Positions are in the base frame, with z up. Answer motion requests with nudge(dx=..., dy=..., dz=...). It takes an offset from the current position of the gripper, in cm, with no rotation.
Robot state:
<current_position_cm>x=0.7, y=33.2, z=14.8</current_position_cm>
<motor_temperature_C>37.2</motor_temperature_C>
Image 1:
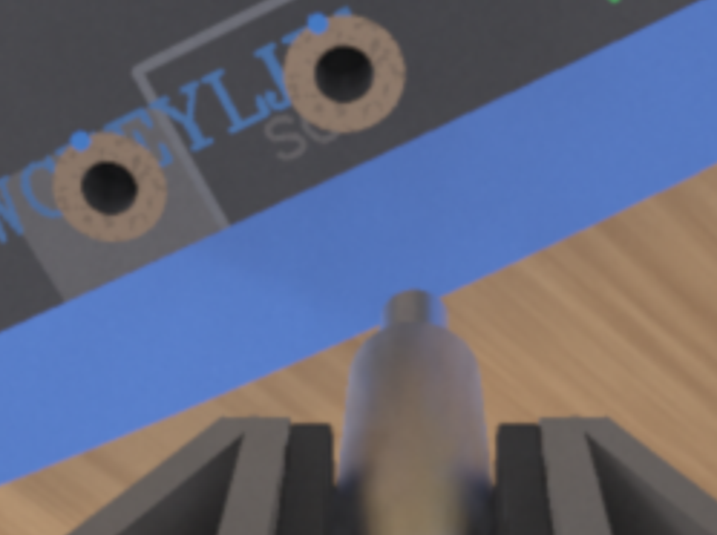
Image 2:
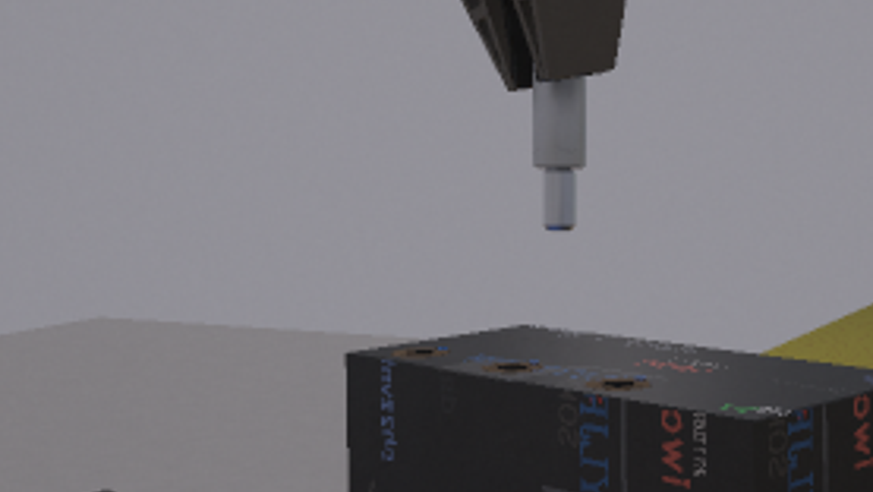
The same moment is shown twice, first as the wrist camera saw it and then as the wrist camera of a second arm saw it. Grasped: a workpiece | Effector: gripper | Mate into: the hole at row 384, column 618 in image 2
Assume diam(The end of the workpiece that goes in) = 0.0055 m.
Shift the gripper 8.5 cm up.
nudge(dx=0.0, dy=0.0, dz=8.5)
